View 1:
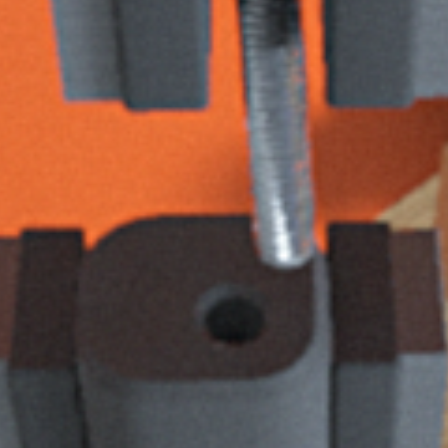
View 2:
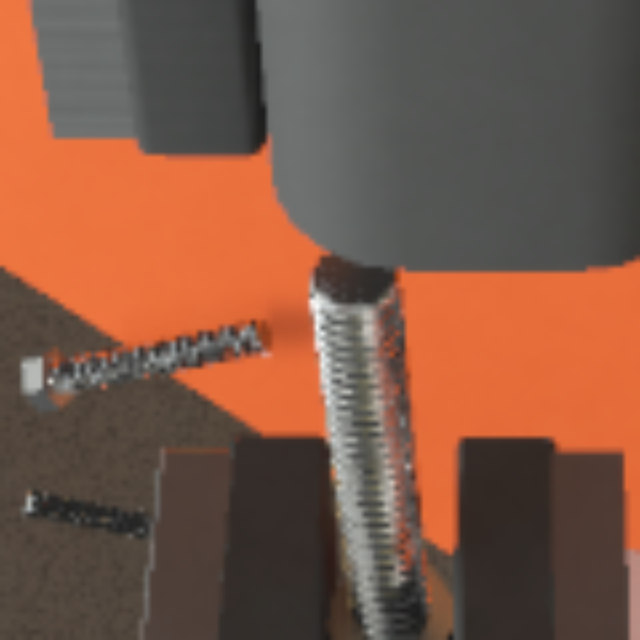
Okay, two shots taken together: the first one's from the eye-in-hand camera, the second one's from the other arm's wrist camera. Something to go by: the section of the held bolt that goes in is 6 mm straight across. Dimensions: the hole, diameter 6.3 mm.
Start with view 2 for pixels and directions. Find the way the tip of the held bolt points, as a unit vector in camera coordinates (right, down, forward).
[-0.01, -0.65, -0.76]

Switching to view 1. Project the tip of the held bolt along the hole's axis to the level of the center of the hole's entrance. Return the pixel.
(286, 310)

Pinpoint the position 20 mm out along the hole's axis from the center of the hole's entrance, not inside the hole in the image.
(228, 186)

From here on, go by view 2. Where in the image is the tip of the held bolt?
(353, 274)

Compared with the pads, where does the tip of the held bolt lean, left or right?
Left

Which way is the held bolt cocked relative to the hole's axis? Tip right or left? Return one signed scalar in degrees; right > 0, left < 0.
-2

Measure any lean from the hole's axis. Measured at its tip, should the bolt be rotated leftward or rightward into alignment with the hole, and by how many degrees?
Rightward, 2°

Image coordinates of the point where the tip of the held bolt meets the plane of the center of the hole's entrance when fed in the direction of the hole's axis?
(347, 159)

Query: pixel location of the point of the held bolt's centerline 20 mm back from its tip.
(374, 465)

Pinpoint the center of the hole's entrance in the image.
(436, 165)

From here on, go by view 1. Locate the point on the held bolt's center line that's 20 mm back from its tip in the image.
(276, 104)

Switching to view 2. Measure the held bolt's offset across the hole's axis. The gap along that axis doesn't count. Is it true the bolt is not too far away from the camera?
No

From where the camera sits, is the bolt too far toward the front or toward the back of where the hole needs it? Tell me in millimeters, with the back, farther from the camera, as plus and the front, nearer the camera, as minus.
+0.7 mm

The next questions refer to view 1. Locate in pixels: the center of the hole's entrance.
(234, 315)

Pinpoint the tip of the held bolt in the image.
(285, 245)

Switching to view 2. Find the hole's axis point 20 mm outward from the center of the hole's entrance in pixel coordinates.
(439, 374)
